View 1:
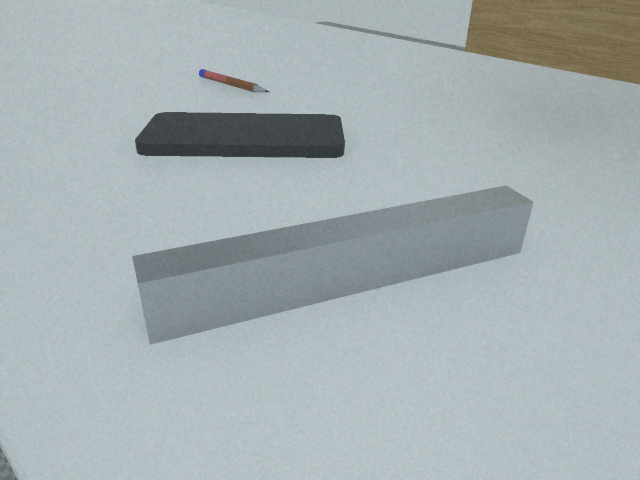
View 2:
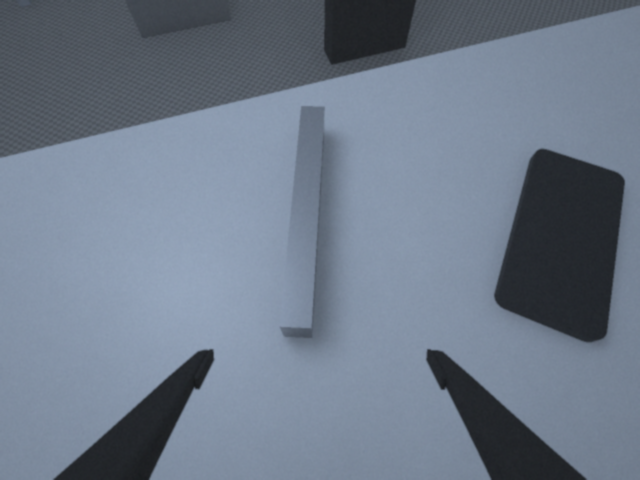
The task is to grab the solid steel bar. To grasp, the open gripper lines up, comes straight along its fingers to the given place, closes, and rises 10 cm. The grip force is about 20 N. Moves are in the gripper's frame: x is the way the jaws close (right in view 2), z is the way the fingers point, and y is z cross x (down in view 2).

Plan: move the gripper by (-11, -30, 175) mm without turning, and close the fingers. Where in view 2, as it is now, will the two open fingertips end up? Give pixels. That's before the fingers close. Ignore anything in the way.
(256, 207) and (355, 207)

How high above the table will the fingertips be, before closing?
17 mm

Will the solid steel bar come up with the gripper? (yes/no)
yes

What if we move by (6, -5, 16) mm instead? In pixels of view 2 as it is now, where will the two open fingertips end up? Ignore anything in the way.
(238, 322) and (431, 322)

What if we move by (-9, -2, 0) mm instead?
(189, 348) and (401, 348)

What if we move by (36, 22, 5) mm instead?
(310, 395) and (508, 395)
